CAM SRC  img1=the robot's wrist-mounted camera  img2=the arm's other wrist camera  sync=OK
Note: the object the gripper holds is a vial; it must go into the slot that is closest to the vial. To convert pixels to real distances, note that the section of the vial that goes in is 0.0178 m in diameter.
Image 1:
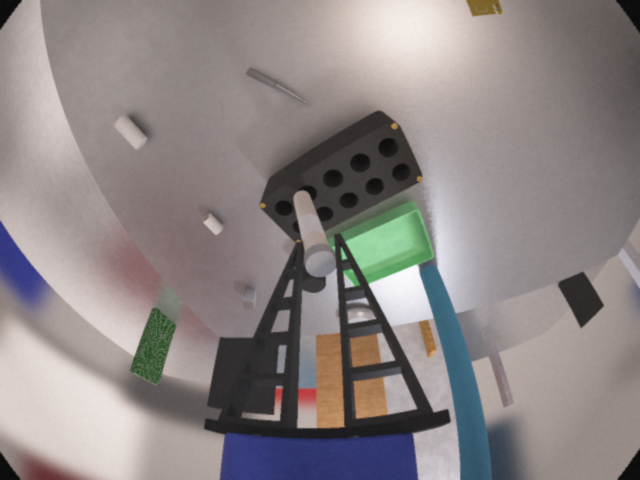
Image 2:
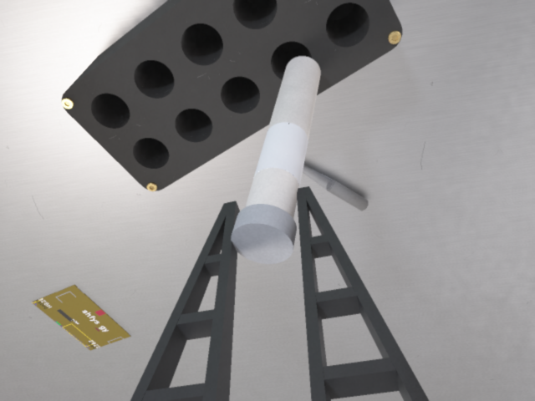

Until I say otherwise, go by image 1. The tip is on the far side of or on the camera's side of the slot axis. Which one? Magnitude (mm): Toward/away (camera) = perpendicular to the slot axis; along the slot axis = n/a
0.5 mm to the camera's side

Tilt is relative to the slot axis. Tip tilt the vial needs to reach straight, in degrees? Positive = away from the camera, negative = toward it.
-10°

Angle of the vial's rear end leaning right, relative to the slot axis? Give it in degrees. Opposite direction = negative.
9

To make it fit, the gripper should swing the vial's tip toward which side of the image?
Right

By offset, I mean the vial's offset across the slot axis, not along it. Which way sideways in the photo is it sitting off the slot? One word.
left

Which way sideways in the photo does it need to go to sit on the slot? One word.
right
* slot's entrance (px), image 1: (307, 193)
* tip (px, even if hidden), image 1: (301, 198)
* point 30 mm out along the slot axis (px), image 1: (306, 209)
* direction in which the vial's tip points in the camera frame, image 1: [-0.18, -0.53, 0.83]
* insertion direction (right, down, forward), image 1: [-0.01, -0.67, 0.74]
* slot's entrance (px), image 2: (291, 62)
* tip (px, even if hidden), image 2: (303, 71)
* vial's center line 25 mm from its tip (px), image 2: (296, 98)
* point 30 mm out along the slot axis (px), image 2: (293, 84)
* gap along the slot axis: 10.5 mm
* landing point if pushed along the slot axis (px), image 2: (302, 64)
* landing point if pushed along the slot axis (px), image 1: (302, 193)

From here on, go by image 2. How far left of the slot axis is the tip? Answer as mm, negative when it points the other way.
-5.5
